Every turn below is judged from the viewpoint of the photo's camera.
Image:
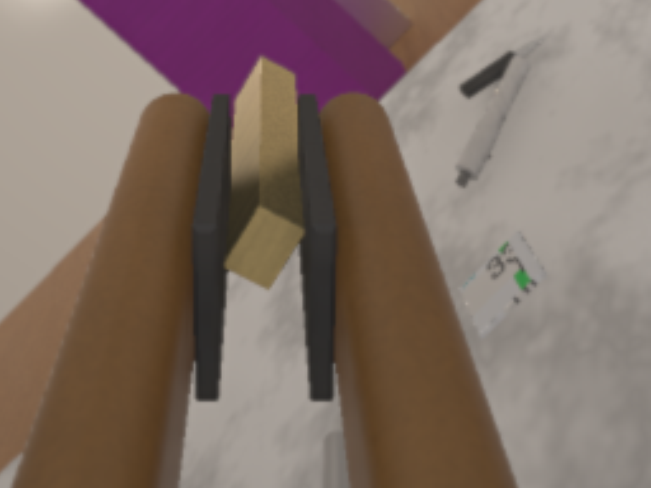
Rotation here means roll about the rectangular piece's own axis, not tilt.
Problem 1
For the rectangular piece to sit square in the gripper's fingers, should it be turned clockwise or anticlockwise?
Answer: Anticlockwise

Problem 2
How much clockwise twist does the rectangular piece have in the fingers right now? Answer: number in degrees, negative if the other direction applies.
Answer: 29
